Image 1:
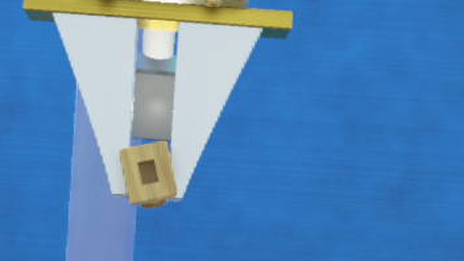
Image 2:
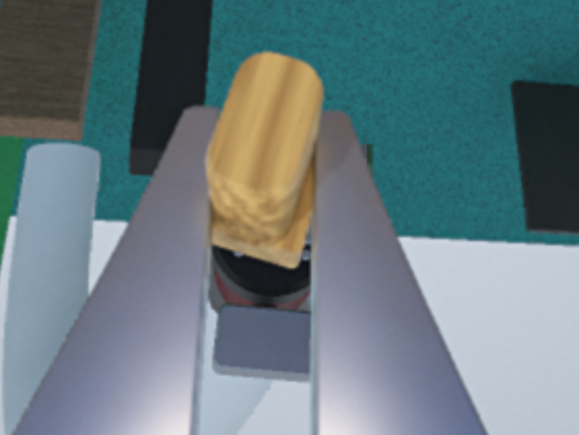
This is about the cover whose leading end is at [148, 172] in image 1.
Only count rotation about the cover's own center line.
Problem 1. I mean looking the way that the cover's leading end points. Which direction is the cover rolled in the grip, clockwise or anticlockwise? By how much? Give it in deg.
15° clockwise

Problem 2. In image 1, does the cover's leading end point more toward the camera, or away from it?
toward

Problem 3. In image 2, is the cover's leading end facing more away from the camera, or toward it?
away
